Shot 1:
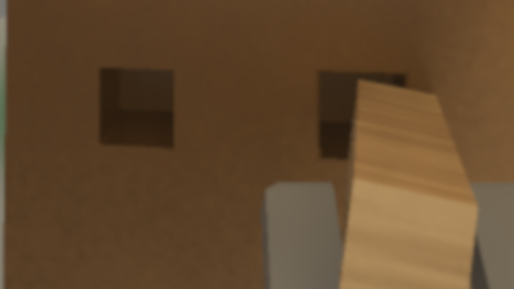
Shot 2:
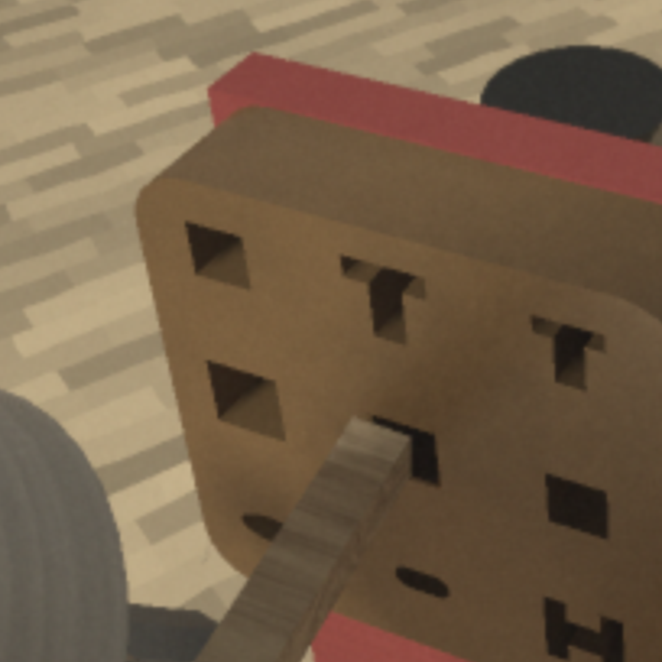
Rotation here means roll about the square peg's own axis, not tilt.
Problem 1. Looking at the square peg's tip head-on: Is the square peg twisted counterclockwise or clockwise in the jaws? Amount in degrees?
Counterclockwise, 9°

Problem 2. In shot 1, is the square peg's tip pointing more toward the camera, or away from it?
Away

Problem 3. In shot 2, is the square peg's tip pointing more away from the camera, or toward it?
Away

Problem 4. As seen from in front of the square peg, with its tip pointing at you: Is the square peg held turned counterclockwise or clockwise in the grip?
Counterclockwise
